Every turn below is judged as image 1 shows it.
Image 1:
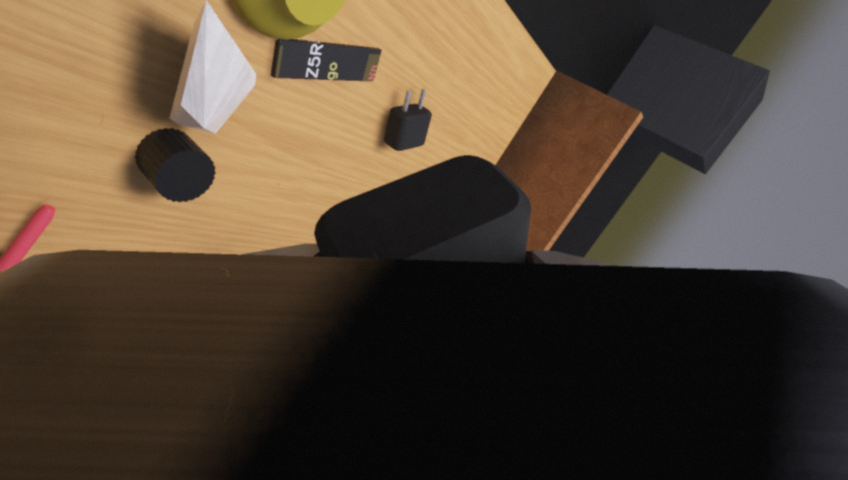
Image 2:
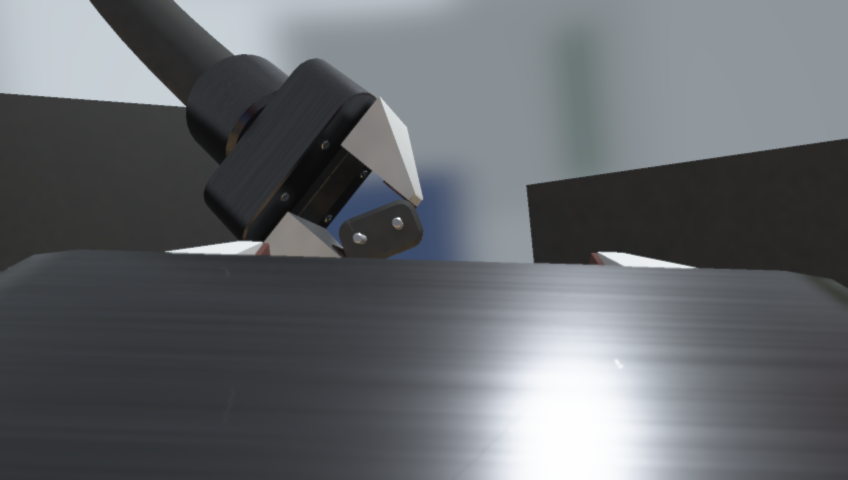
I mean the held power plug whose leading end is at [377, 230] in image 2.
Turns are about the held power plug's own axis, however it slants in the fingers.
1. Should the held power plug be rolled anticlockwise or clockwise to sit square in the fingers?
Clockwise
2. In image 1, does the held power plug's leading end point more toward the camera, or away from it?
Away
